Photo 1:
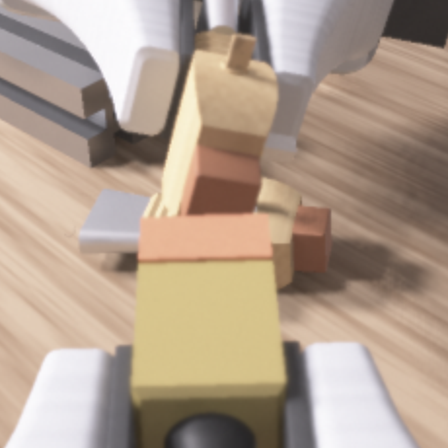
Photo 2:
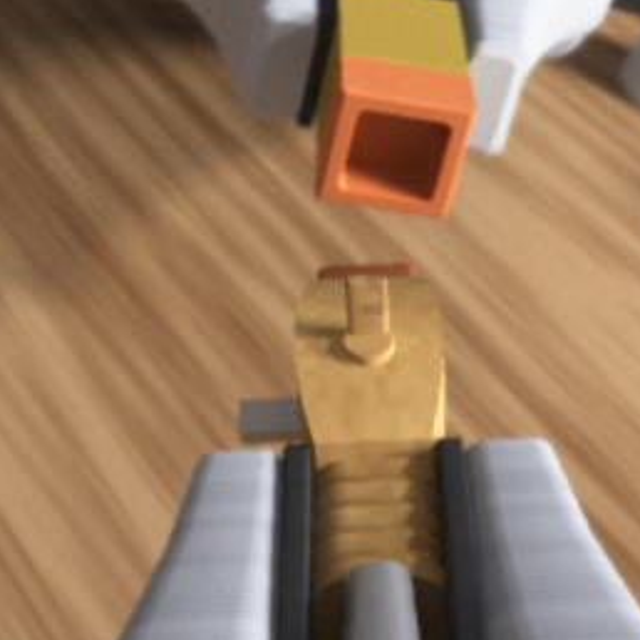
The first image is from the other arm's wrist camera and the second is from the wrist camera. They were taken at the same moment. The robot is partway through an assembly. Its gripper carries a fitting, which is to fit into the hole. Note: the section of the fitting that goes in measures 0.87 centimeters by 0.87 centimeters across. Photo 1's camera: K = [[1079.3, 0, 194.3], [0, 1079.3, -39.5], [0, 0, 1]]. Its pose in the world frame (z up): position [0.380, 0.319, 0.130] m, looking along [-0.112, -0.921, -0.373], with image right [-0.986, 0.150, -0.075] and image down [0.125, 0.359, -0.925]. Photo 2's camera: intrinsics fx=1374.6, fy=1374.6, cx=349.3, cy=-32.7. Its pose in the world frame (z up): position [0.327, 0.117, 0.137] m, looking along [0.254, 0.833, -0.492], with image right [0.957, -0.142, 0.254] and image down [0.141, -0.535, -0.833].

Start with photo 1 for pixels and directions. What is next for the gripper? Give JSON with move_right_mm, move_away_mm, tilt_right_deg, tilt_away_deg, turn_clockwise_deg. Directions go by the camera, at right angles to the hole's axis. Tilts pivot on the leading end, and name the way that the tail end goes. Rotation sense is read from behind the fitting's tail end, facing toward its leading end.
{"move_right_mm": -2.2, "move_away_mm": -5.3, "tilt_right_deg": 0, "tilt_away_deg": 0, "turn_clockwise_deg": 14}

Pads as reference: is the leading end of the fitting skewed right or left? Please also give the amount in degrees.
0°

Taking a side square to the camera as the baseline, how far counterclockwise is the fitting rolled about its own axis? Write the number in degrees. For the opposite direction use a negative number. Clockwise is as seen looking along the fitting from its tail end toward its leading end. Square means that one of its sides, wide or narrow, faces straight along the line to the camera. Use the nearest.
15
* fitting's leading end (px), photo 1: [221, 205]
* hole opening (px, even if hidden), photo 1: [205, 262]
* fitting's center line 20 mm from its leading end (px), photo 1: [217, 115]
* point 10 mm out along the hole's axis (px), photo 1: [203, 204]
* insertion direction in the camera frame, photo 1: [0.01, 0.44, -0.90]
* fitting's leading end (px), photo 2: [366, 300]
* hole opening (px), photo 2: [395, 157]
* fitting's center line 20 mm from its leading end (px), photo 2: [374, 469]
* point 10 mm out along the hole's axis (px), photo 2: [400, 218]
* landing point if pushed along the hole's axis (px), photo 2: [362, 195]
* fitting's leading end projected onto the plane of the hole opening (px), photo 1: [226, 298]
